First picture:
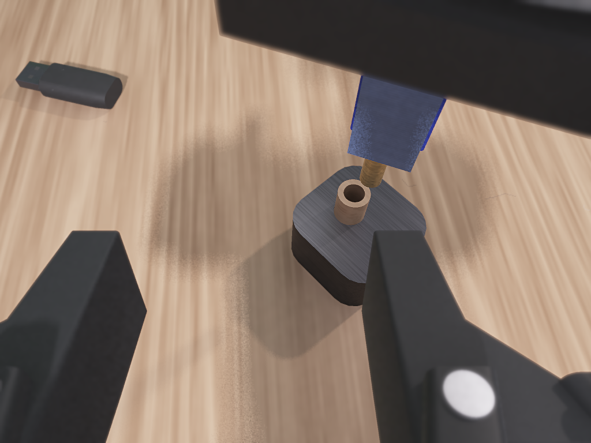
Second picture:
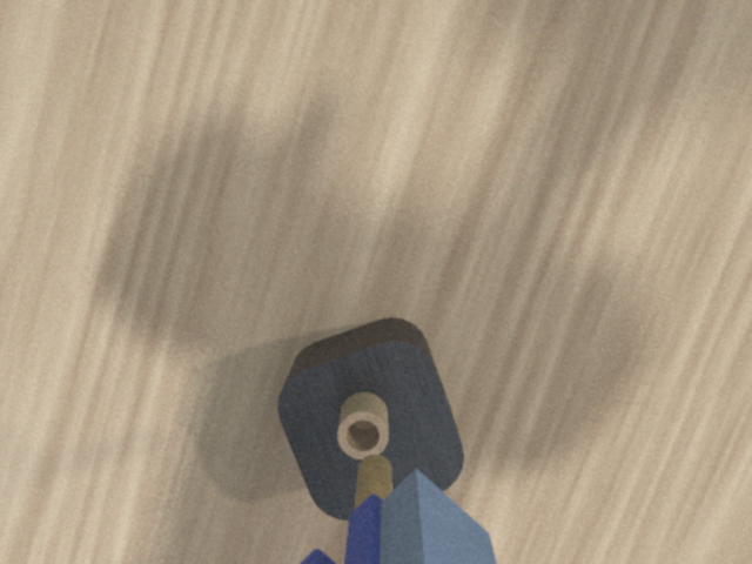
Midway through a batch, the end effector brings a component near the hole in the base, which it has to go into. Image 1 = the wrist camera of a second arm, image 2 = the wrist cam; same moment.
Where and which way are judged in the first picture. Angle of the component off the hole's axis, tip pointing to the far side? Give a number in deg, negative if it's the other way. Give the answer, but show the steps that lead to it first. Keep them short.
Tip at (370, 178)
10 mm back along its center line: (376, 158)
If it were straight, that would be at (377, 157)
The difference has a component of 0.8 px to the near side
At about 2.97 px/mm, that's 0.8 / 2.97 = 0.3 mm
Its rear end leans asin(0.3 / 10) = 2° that way, so its tip points to the far side
Answer: 2

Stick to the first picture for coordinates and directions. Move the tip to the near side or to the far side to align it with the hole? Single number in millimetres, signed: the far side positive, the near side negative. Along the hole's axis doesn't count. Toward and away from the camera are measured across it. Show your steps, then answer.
The first picture: tip at (370, 178), hole at (354, 193)
The second picture: tip at (375, 470), hole at (363, 435)
Let g be the gap along the axis, d the offset away from the first picture's camera, and s the offset to the right in the first picture
s ≈ 3.4 mm
In the first picture it looks 5.2 mm out along the axis: 0.55 g + 0.83 d - 0.02 s = 5.2
In the second picture it looks 6.1 mm out along the axis: 0.4 g - 0.73 d + 0.56 s = 6.1
Solving: g = 10.0 mm, d = -0.3 mm
Answer: 0.3

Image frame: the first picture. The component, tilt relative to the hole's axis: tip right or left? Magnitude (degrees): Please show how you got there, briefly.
Tip at (370, 178)
10 mm back along its center line: (376, 158)
If it were straight, that would be at (377, 157)
The difference has a component of 0.0 px left
At about 3.77 px/mm, that's 0.0 / 3.77 = 0.0 mm
Its rear end leans asin(0.0 / 10) = 0° that way
Answer: 0°
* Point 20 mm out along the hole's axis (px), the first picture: (364, 153)
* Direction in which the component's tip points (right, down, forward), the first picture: [-0.02, 0.46, 0.89]
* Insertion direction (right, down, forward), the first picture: [-0.03, 0.49, 0.87]
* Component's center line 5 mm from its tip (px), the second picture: (374, 483)
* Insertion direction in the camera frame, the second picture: [0.00, -0.17, 0.98]
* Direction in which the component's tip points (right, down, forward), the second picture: [0.02, -0.19, 0.98]
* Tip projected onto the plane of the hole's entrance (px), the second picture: (375, 447)
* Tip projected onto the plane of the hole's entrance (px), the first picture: (364, 196)

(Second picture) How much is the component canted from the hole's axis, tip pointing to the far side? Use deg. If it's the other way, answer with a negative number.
-1

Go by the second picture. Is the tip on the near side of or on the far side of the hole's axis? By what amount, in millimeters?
2.4 mm to the far side
